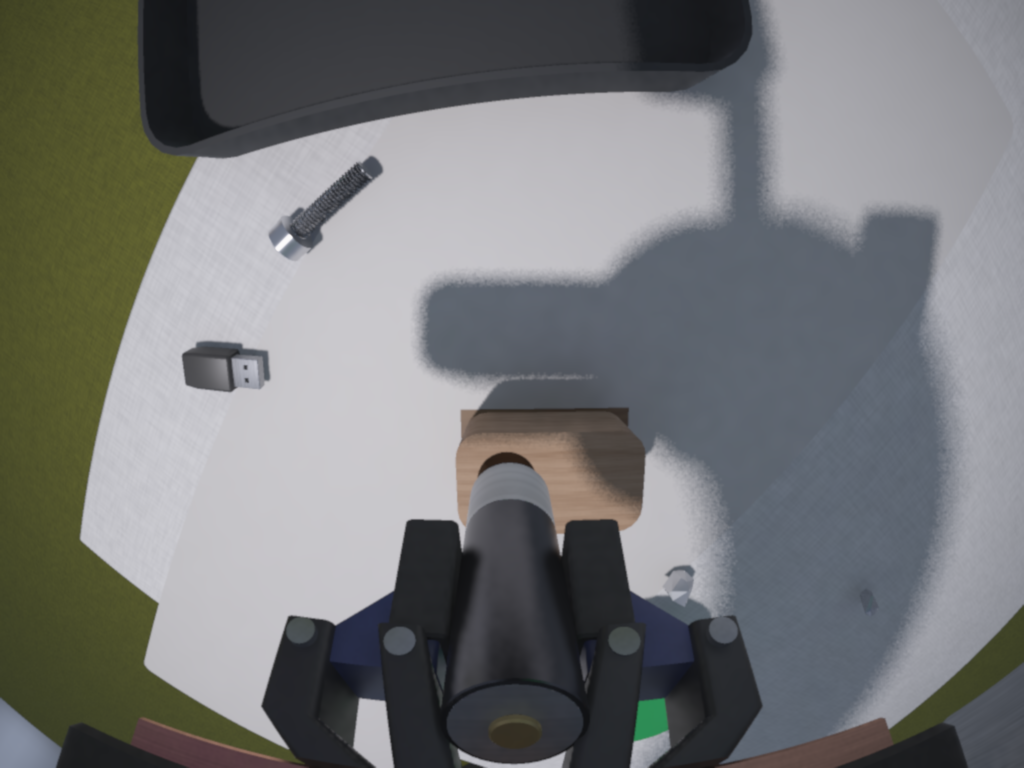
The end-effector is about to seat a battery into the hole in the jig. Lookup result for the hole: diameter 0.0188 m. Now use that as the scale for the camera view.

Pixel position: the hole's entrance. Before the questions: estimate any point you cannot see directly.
(506, 480)

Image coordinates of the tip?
(509, 498)

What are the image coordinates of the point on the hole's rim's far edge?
(506, 507)

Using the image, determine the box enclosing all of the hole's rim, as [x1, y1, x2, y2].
[477, 452, 536, 506]

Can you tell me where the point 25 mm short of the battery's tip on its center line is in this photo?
(511, 557)

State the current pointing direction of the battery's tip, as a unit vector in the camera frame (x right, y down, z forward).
[-0.01, -0.23, 0.97]

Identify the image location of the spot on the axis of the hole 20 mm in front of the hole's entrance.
(506, 503)

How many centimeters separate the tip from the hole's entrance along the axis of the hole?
4.16 cm

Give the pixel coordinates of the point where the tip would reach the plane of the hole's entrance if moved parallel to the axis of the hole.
(510, 449)

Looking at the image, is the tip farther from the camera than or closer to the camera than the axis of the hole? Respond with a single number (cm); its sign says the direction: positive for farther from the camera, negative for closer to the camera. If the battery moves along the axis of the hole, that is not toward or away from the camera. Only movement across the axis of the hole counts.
-1.00

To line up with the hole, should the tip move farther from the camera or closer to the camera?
Farther

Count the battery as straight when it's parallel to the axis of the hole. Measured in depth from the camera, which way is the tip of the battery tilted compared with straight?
Toward the camera
